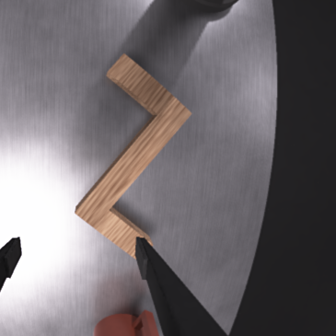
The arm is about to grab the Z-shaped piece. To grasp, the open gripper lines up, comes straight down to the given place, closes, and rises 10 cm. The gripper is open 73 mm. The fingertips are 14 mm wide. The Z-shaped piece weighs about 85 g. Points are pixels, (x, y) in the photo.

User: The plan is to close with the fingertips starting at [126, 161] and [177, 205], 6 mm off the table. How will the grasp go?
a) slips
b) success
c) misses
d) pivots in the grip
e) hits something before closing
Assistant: e
